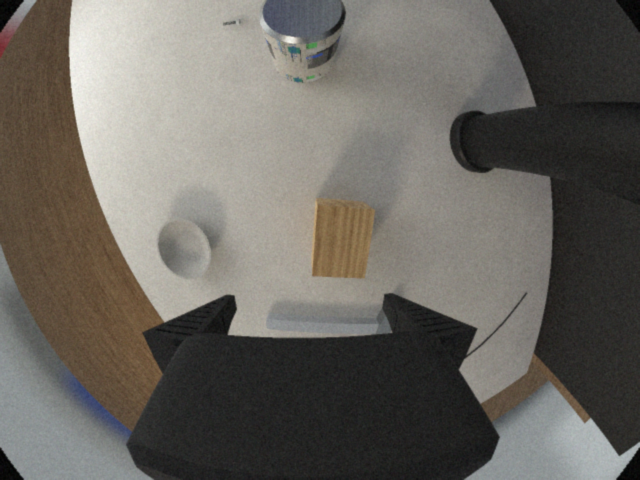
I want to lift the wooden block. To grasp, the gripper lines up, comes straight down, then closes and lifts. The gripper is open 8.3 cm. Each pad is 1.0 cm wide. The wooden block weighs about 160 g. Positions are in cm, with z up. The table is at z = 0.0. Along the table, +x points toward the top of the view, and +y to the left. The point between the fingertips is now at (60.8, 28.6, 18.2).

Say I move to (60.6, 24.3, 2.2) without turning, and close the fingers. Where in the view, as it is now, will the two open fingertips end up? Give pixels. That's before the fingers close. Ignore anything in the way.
(310, 229) and (378, 229)

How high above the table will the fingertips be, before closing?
2.2 cm

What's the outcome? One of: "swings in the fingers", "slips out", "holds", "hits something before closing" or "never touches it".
holds

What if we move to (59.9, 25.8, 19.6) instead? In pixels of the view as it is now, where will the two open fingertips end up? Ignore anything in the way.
(284, 332) and (432, 322)

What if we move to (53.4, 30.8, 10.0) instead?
(248, 319) and (330, 320)

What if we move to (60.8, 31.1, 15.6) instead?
(212, 280) and (335, 281)

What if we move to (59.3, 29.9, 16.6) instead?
(227, 307) and (353, 308)
